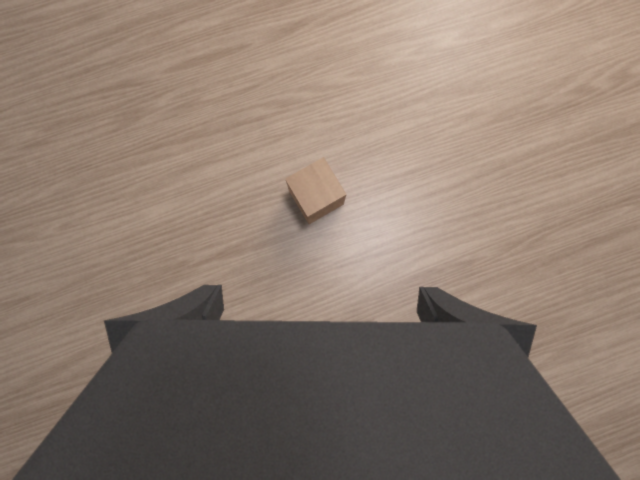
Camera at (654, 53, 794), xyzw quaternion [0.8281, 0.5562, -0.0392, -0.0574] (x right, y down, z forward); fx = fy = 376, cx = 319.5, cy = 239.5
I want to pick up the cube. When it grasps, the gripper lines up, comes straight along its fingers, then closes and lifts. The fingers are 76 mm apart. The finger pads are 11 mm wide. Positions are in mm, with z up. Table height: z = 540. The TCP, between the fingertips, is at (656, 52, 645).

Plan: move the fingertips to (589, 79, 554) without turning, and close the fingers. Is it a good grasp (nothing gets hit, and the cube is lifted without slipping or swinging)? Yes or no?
Yes
